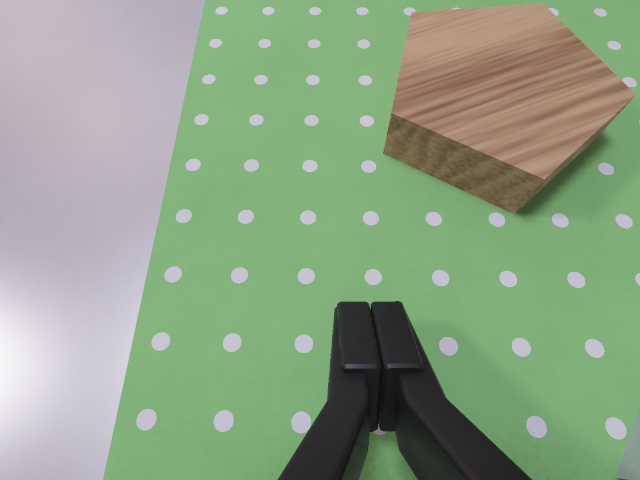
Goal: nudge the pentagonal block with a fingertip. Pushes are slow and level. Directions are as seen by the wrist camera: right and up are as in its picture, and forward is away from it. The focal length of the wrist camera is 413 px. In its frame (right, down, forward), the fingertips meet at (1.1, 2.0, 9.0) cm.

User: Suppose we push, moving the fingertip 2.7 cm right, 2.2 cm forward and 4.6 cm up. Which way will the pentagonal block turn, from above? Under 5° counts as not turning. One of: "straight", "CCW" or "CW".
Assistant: straight
